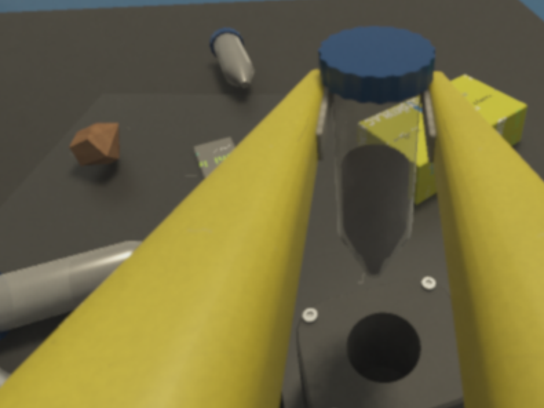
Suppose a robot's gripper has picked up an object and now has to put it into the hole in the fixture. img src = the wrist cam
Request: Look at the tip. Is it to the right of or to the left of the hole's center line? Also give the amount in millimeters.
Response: 3.2 mm left

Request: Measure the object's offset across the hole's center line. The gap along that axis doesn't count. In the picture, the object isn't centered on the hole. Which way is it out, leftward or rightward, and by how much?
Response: Leftward, 3.2 mm

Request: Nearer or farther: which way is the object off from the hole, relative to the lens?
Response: Farther

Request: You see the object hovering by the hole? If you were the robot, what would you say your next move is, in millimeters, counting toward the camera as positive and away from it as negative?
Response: +5.2 mm

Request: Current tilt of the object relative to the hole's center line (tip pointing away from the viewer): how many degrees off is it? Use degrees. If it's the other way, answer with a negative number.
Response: 0
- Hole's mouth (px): (383, 345)
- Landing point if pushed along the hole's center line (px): (373, 328)
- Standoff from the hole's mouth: 25.5 mm
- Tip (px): (374, 270)
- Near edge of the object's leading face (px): (373, 278)
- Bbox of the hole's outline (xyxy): [346, 312, 421, 383]
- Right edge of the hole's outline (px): (421, 346)
